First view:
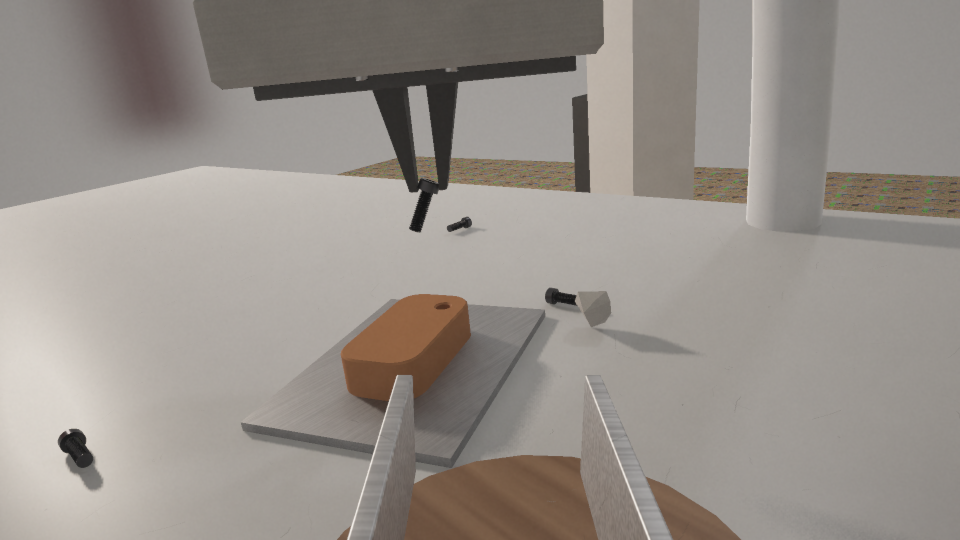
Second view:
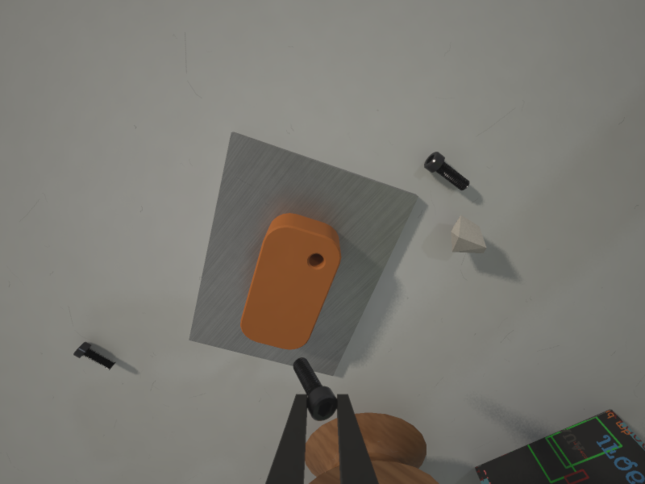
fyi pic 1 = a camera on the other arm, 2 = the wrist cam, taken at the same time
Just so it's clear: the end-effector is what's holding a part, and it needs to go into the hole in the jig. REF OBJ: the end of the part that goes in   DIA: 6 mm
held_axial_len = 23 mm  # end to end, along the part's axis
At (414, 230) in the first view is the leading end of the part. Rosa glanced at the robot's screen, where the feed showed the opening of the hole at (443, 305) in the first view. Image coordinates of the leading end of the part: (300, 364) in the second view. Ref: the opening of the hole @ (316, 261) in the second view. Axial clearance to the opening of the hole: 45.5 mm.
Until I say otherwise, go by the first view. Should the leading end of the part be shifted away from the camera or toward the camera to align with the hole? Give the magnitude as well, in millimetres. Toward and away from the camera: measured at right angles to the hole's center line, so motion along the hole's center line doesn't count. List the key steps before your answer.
The first view: leading end at (414, 230), hole at (443, 305)
The second view: leading end at (300, 364), hole at (316, 261)
Let g be the gap along the axis, d the offset away from the first view's camera, and s the offset to the right in the first view
s ≈ -8.5 mm
In the first view it looks 34.6 mm out along the axis: 0.92 g + 0.39 d + 0.01 s = 34.6
In the second view it looks 38.5 mm out along the axis: 0.46 g - 0.87 d - 0.18 s = 38.5
Solving: g = 45.5 mm, d = -18.4 mm
Answer: away, 18.4 mm
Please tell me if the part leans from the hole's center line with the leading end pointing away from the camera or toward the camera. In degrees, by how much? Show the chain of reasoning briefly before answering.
If it were straight, the part would be seen about 74° from end-on
It's seen about 79° from end-on
Its tail end leans 79 - 74 = 5° away from the camera, so its leading end points toward the camera
Answer: toward, 5°
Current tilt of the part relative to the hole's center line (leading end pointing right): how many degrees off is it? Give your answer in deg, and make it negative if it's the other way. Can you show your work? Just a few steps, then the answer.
Leading end at (414, 230)
20 mm back along its center line: (428, 187)
If it were straight, that would be at (408, 186)
The difference has a component of 19.2 px right
At about 2.32 px/mm, that's 19.2 / 2.32 = 8.3 mm
Its tail end leans asin(8.3 / 20) = 25° that way, so its leading end points left
Answer: -25
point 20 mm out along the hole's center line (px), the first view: (438, 268)
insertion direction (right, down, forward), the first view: [0.09, 0.93, 0.34]
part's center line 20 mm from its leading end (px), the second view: (321, 402)
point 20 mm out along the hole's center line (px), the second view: (315, 283)
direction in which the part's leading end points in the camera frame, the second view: [-0.40, -0.24, 0.88]
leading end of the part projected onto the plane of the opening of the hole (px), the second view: (306, 295)
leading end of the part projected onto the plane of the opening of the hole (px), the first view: (427, 323)
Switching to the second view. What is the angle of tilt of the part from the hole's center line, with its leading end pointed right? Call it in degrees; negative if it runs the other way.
-23
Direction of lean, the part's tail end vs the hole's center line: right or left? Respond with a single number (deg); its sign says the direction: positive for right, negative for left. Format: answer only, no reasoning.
23
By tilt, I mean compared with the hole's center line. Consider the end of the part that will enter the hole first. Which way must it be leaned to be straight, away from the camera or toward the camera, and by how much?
Toward the camera, 10°
